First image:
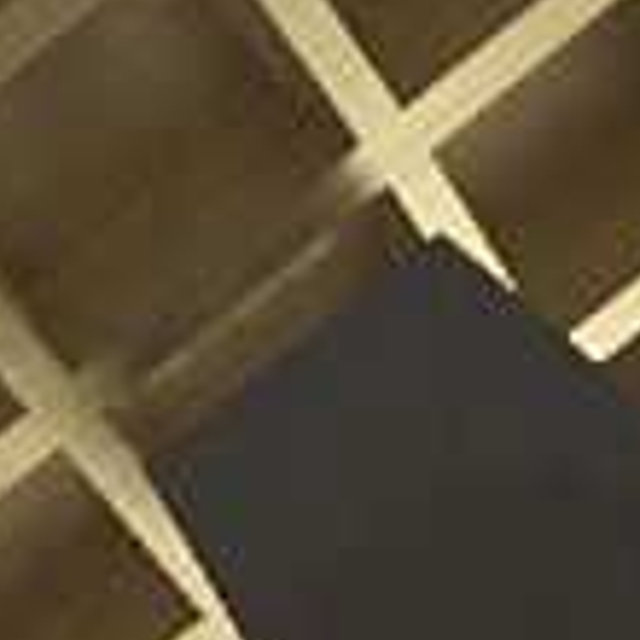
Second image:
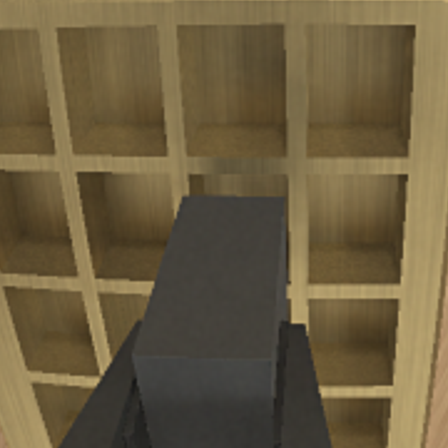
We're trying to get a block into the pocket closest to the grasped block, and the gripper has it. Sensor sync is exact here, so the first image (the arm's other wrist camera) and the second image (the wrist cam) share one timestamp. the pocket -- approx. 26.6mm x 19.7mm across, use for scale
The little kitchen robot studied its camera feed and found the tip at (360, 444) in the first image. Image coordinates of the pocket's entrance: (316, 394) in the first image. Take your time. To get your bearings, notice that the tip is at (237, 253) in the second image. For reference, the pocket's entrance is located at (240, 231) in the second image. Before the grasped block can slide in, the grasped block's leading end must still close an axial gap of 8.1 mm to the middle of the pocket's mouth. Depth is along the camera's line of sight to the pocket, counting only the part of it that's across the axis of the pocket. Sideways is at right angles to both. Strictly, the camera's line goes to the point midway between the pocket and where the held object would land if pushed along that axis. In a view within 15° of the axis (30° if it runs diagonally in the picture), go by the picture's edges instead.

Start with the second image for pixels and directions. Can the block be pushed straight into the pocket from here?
Yes. It's lined up and straight, so guide it straight in.
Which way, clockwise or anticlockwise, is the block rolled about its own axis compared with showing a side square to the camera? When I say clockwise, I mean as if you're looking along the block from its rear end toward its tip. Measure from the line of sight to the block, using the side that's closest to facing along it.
Anticlockwise
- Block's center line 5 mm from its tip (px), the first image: (388, 478)
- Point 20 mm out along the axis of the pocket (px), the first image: (427, 528)
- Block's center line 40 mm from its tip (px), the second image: (212, 400)
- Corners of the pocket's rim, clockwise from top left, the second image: (187, 173), (288, 174), (290, 284), (198, 283)
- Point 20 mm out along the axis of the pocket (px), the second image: (230, 290)
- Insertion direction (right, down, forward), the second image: [0.01, -0.39, 0.92]
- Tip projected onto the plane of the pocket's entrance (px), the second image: (241, 231)
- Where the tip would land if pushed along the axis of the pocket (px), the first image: (318, 394)
